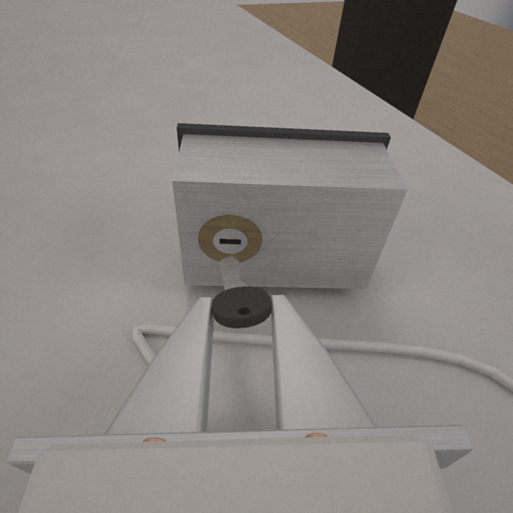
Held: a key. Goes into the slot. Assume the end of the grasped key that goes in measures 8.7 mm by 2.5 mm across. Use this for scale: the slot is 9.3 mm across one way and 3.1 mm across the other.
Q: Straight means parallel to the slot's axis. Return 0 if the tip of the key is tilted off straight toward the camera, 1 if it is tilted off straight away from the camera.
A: 1

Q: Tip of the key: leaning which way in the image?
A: Left

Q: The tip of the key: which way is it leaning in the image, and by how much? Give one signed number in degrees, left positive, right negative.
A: 7°

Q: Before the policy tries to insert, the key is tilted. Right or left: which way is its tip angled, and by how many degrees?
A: Left, 7 degrees
